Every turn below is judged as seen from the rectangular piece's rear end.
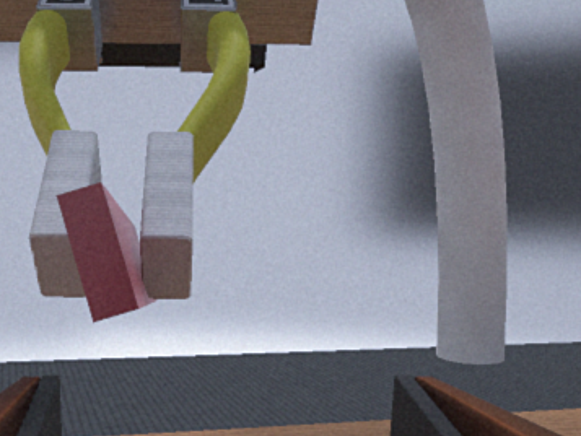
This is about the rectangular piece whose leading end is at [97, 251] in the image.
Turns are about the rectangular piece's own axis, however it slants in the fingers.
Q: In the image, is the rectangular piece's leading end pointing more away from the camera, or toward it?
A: toward
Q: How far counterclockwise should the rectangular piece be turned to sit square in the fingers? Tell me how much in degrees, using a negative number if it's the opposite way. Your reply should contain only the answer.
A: 18
